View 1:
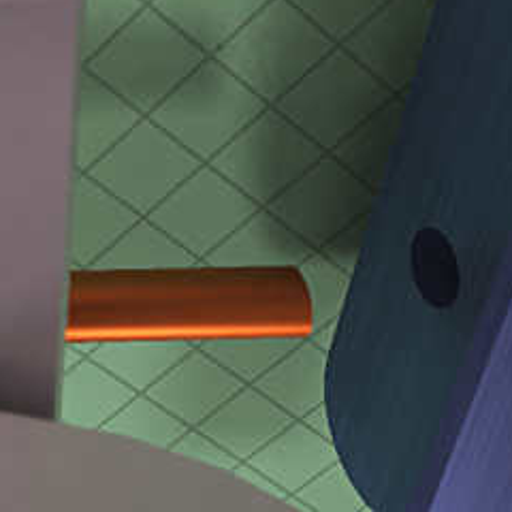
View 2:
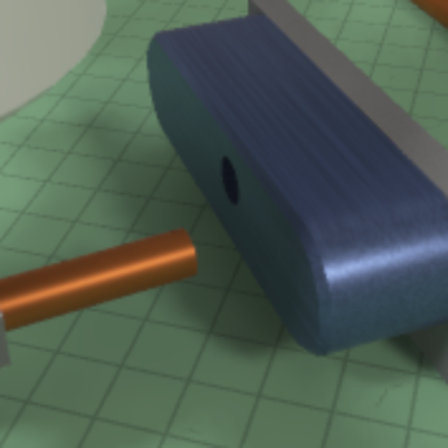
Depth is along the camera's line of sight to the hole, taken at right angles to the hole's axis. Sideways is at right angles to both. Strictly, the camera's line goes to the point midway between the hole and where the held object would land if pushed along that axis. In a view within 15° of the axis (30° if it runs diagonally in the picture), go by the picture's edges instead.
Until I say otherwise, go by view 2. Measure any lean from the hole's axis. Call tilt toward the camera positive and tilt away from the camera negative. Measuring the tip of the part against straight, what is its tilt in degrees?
-3°
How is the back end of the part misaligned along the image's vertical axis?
Tilted down
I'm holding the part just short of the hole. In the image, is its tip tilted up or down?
Up
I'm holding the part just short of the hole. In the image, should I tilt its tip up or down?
Down
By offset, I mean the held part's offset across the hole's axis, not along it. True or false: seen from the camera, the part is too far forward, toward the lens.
True
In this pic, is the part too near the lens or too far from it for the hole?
Too near
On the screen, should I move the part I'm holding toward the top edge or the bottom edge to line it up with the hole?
top
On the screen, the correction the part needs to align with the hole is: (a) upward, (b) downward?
(a) upward
